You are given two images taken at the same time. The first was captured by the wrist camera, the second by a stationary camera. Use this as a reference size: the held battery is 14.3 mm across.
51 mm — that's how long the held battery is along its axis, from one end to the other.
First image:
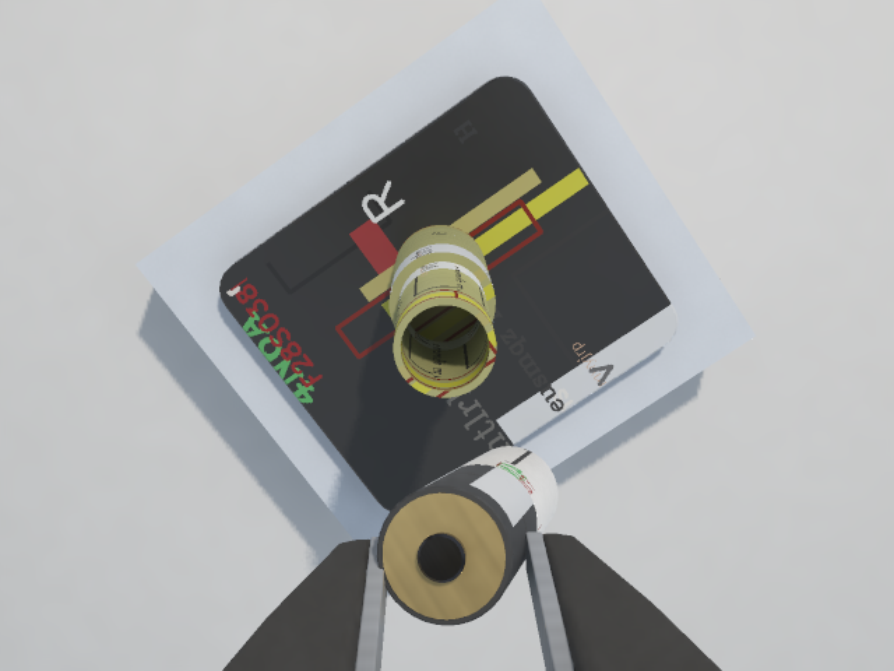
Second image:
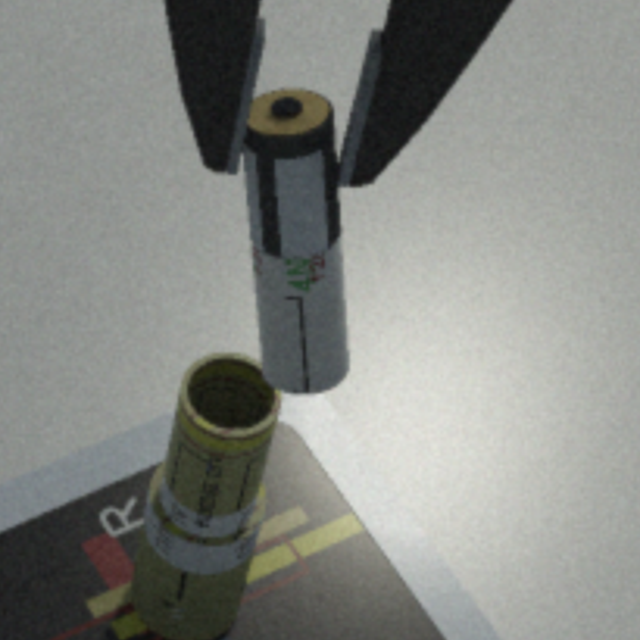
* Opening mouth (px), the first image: (445, 348)
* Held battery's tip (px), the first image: (510, 493)
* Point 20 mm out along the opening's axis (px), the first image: (447, 382)
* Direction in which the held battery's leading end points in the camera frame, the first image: [0.20, 0.03, 0.98]
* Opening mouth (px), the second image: (231, 393)
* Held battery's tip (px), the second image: (306, 369)
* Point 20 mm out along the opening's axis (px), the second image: (246, 327)
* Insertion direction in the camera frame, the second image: [-0.05, 0.58, 0.82]
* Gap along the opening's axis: 29.6 mm
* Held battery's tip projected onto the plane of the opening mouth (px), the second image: (279, 467)
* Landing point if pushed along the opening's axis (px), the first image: (497, 426)

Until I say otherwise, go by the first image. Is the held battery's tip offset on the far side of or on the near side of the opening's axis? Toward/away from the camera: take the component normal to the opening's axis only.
Far side

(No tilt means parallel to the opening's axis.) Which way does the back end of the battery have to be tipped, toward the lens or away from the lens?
Away from the lens

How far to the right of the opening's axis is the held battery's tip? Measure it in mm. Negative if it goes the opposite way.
7.4

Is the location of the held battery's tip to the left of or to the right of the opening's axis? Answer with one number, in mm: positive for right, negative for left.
7.4

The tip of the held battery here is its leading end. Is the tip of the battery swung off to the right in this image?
Yes.

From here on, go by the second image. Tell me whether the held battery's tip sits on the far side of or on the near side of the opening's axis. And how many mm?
13.0 mm to the near side
